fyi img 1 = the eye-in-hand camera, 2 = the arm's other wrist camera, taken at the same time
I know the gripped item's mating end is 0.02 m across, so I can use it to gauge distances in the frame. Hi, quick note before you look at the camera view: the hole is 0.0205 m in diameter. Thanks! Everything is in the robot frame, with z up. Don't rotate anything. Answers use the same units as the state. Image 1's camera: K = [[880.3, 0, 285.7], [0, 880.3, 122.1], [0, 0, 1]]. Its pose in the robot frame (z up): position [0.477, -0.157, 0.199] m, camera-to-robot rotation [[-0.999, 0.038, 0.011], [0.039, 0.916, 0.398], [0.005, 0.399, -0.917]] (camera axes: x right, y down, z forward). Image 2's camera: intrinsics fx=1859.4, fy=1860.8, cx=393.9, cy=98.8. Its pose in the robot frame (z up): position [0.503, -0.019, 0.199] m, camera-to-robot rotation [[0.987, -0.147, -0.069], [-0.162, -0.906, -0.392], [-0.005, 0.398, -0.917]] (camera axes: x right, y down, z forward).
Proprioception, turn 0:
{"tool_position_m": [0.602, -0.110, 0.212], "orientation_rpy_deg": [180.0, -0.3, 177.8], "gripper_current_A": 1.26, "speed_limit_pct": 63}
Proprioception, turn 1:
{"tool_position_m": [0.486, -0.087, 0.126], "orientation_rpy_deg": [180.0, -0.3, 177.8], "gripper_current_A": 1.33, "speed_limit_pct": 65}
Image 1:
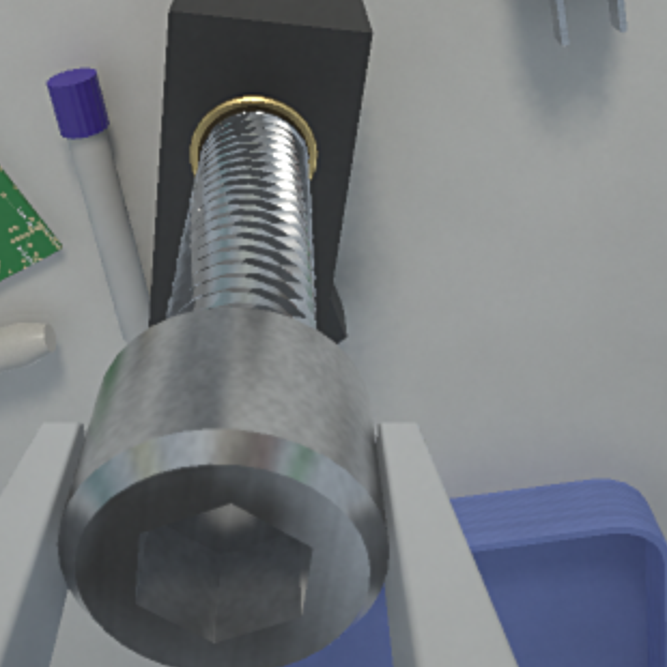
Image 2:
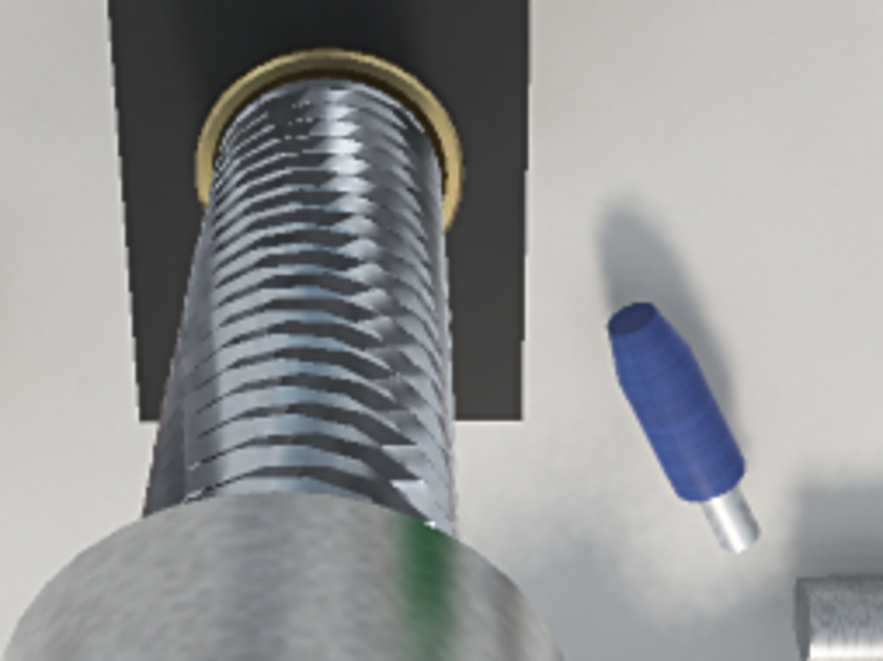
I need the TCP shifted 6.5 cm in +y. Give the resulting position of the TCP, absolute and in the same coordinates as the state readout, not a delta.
[0.486, -0.022, 0.126]
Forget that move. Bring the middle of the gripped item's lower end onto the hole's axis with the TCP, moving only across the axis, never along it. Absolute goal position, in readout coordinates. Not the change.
[0.486, -0.087, 0.126]
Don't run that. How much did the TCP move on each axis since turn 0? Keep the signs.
[-0.116, 0.023, -0.086]
